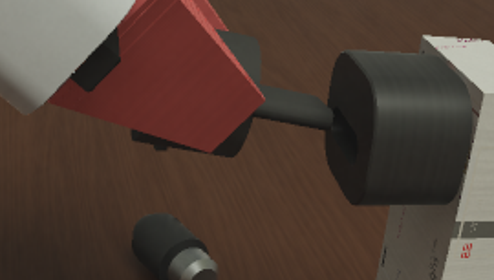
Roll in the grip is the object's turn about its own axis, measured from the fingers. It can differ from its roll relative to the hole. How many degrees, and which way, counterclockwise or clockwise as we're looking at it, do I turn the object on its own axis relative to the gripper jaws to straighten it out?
8 degrees clockwise
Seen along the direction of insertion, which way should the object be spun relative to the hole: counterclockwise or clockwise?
It should be spun clockwise.
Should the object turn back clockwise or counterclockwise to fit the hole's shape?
clockwise
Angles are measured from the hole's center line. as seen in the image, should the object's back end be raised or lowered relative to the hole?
it should be lowered.
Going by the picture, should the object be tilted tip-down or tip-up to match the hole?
tip-up
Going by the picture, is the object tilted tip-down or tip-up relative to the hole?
tip-down
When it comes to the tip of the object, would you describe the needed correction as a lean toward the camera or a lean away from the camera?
Toward
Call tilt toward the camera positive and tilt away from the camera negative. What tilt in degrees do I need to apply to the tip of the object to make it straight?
+4°
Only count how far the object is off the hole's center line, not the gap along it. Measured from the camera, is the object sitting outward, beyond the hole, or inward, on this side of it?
Outward
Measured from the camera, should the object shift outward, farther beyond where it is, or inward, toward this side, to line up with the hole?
Inward
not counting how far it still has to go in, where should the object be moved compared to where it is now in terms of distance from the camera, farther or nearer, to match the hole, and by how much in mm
nearer, 17 mm
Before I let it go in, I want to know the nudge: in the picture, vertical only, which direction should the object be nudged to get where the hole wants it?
Down
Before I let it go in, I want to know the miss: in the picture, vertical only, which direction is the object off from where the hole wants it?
Up
